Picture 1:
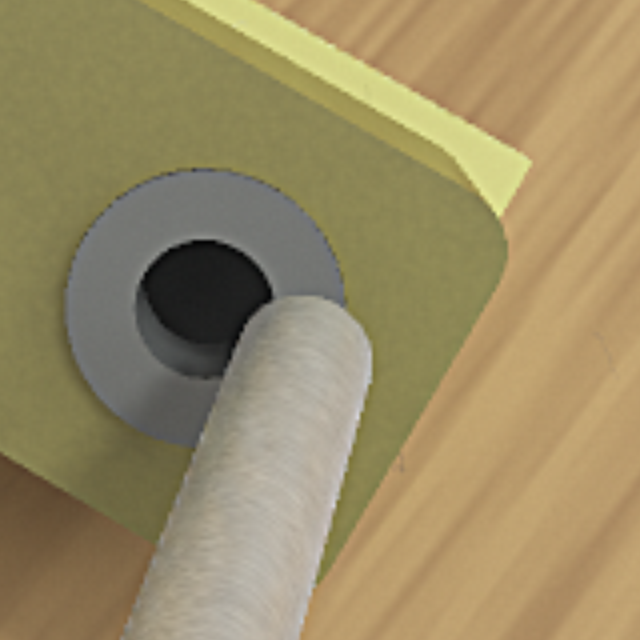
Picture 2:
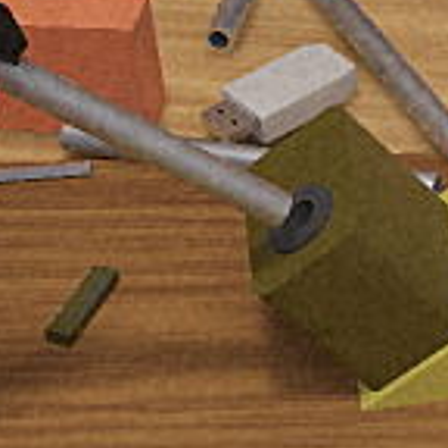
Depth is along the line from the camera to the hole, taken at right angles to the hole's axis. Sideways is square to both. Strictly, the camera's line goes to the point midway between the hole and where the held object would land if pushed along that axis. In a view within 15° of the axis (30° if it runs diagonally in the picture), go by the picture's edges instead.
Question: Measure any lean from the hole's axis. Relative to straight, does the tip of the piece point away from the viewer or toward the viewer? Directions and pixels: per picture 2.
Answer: toward
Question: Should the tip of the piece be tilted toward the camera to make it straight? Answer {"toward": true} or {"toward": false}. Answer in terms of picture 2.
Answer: {"toward": false}
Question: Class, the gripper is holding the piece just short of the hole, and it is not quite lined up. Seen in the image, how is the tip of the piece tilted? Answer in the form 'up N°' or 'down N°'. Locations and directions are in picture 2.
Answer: up 13°
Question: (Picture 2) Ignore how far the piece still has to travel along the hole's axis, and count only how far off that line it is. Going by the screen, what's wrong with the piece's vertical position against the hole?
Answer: It's low
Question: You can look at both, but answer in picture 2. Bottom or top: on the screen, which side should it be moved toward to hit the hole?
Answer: top
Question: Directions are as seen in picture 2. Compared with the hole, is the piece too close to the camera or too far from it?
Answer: Too close
